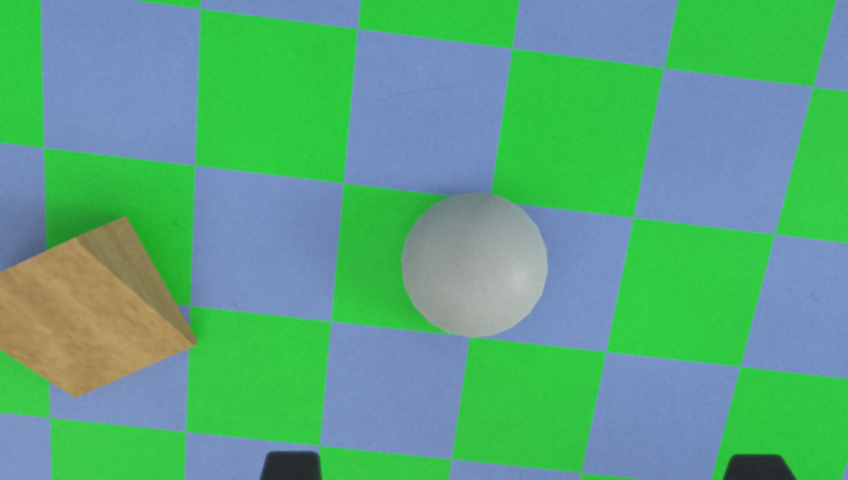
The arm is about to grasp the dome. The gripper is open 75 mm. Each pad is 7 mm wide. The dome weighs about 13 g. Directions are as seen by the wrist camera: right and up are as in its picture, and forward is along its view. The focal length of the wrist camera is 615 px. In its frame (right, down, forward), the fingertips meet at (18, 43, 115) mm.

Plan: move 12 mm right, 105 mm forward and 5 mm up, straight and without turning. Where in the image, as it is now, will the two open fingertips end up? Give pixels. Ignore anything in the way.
(405, 345) and (615, 347)

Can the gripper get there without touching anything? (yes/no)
no
